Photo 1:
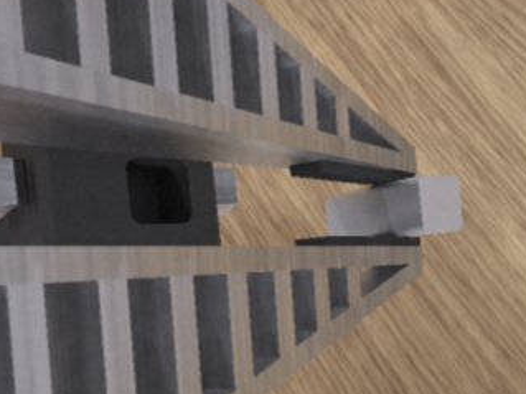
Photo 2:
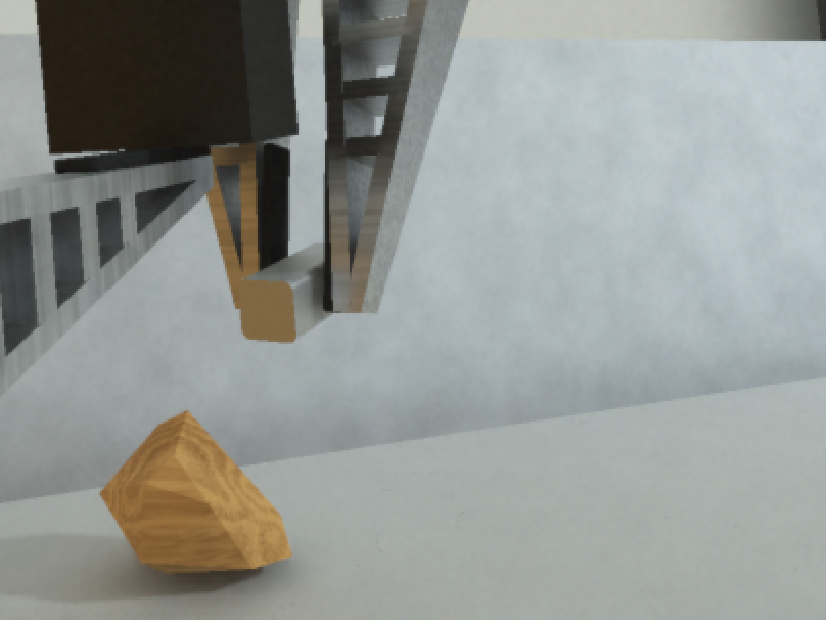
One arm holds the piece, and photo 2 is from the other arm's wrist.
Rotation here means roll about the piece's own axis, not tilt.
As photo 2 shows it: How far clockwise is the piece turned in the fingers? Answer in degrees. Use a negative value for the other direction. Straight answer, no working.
2.2
